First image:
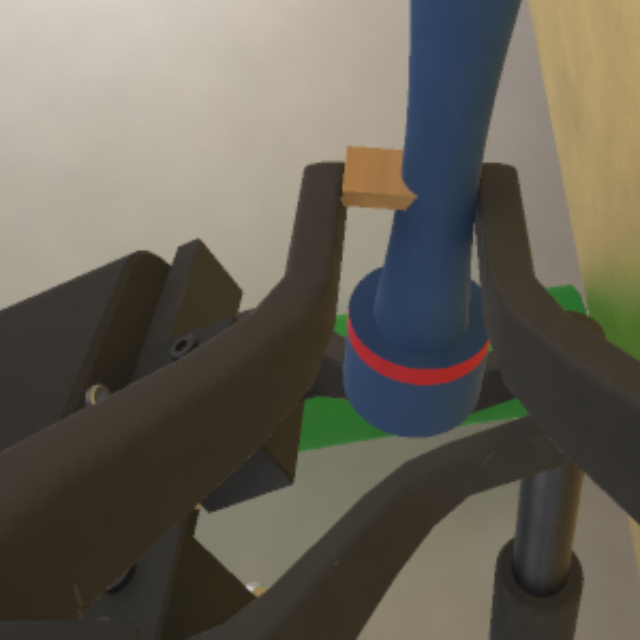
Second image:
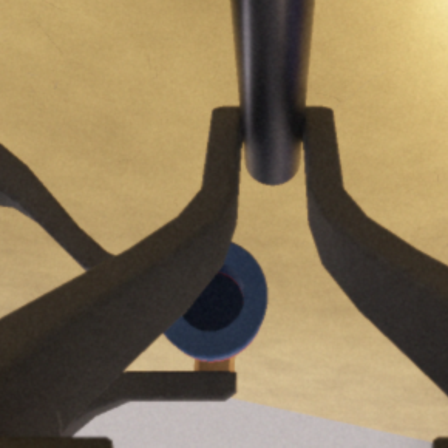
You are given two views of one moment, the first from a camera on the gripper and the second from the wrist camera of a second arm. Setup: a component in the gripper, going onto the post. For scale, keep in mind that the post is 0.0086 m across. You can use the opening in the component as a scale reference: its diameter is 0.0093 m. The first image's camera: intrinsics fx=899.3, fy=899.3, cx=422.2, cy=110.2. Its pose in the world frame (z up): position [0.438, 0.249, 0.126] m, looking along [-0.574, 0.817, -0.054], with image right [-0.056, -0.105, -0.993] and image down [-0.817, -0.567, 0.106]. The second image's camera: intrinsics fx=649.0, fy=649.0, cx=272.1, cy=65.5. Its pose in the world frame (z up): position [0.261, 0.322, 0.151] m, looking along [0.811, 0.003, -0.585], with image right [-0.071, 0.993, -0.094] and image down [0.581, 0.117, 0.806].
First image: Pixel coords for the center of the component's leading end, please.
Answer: (411, 380)

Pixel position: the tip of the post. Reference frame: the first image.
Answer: (570, 334)

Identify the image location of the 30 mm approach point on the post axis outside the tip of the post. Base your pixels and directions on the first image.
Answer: (597, 132)

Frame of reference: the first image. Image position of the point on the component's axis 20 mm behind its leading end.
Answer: (429, 253)

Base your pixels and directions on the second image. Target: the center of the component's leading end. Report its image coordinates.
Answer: (211, 295)

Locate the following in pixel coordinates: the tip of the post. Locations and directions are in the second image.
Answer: (272, 159)

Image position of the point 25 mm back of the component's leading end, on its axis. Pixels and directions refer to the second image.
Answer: (215, 314)

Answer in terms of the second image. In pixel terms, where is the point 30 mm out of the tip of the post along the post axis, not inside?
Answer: (272, 221)

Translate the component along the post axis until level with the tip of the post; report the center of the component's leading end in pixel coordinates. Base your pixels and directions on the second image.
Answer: (210, 293)

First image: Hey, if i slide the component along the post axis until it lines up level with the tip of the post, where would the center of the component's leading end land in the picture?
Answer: (411, 387)

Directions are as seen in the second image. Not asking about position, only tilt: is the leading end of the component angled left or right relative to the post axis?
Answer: right

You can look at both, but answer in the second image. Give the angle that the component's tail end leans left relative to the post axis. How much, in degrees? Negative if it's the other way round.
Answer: 2

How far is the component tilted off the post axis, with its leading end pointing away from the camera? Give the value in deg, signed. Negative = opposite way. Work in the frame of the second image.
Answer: -5

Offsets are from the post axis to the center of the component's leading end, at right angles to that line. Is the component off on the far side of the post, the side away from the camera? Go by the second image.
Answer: No

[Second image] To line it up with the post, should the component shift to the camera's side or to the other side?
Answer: the other side

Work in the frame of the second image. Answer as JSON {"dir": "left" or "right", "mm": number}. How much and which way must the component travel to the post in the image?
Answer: {"dir": "right", "mm": 11.3}

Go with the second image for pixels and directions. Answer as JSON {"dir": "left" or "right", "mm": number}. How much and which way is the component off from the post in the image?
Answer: {"dir": "left", "mm": 11.3}
